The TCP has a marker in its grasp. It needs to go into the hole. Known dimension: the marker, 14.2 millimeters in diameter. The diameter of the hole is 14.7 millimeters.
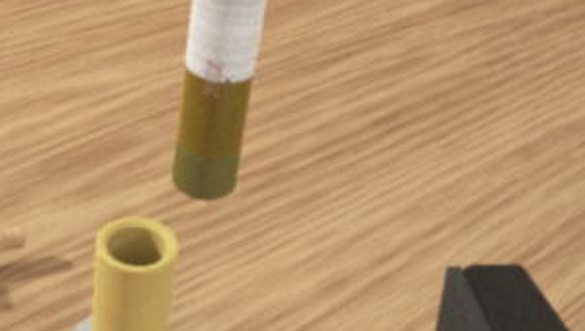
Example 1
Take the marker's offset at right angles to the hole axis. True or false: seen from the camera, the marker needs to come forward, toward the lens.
False
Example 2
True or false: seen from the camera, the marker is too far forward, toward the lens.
True
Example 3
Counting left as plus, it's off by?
-13.6 mm
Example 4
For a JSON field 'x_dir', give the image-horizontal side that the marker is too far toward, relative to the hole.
right
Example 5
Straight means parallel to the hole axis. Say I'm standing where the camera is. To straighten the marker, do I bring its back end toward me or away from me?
Toward
